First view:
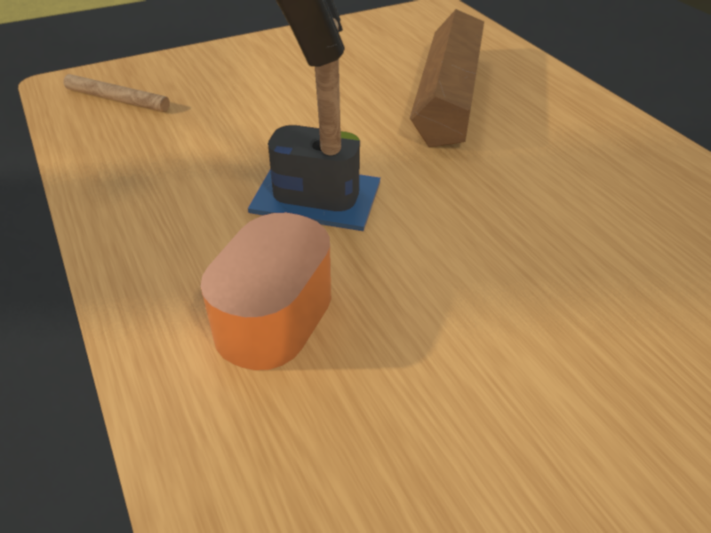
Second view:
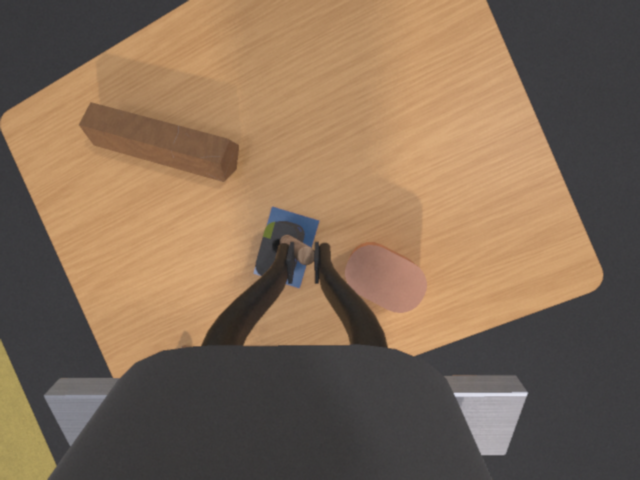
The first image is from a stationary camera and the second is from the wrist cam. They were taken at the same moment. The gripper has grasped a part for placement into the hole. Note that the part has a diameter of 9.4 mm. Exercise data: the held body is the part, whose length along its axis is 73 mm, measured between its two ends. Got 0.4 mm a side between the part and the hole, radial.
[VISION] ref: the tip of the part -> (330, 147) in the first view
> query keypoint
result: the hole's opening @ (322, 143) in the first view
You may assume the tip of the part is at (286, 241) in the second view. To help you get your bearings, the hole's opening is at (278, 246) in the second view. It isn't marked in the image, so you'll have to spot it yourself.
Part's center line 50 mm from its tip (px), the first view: (326, 70)
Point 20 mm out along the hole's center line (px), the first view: (321, 105)
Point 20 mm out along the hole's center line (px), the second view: (270, 248)
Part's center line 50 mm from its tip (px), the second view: (298, 250)
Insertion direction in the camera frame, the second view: [0.13, -0.07, 0.99]
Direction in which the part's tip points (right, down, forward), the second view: [-0.24, -0.10, 0.97]
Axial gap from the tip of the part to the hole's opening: 2.6 mm
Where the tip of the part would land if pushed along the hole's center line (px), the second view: (287, 241)
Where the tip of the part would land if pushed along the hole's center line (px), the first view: (330, 152)
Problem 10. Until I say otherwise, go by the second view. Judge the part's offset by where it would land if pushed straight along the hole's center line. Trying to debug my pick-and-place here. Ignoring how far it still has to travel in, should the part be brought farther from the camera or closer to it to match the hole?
Farther
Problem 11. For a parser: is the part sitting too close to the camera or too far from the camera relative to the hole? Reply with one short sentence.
It is too close to the camera.
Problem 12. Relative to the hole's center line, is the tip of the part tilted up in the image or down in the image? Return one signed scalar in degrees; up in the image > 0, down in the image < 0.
8
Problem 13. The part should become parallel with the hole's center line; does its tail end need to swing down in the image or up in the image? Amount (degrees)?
Up, 8°
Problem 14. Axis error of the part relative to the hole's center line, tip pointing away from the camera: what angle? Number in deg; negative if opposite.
20
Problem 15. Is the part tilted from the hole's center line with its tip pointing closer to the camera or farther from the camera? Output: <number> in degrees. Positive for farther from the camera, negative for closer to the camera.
20
